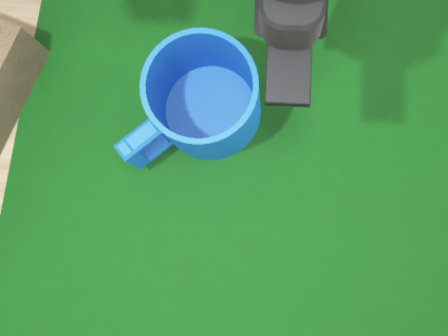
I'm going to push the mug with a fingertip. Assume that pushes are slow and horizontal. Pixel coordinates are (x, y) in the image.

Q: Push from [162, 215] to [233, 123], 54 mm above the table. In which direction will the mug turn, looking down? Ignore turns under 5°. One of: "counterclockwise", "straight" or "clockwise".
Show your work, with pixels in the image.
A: In the image, it goes mostly up.
The center of mass is at [199, 106]. Projected to the push's height, it's at [196, 102].
The push's line passes right of the center of mass.
Pushing up, right of the center of mass, turns it counterclockwise.
Answer: counterclockwise
